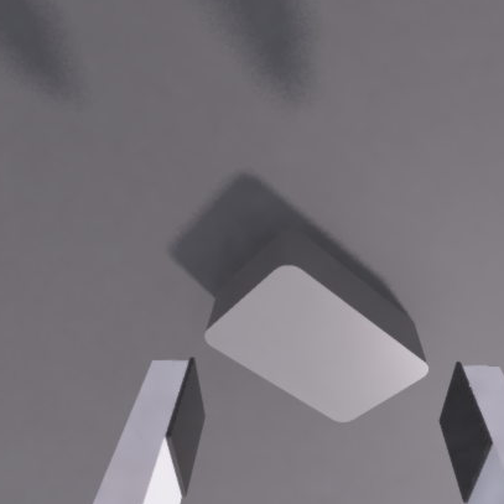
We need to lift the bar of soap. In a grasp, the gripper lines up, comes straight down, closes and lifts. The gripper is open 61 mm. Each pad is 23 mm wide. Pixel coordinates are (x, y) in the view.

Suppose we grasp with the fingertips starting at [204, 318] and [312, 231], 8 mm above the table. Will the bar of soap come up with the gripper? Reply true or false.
true
